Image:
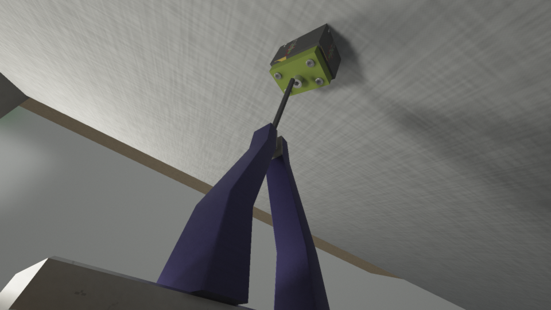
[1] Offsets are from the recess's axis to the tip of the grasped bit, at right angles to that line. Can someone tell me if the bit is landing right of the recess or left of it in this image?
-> It's landing left of it.
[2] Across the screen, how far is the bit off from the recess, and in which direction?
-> 3.7 mm to the left
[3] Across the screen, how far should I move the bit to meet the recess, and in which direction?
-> 3.7 mm to the right
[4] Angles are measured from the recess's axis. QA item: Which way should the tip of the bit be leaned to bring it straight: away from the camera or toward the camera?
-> The tip should be leaned 2° away from the camera.
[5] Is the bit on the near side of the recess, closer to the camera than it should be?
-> Yes
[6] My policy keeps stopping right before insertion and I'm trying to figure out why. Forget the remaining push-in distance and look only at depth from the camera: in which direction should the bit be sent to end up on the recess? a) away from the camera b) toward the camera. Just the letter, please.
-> a
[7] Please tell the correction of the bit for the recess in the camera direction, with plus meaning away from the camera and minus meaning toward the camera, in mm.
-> +8.8 mm
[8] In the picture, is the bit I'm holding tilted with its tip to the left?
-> Yes
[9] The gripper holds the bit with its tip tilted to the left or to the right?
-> The tip is tilted to the left.
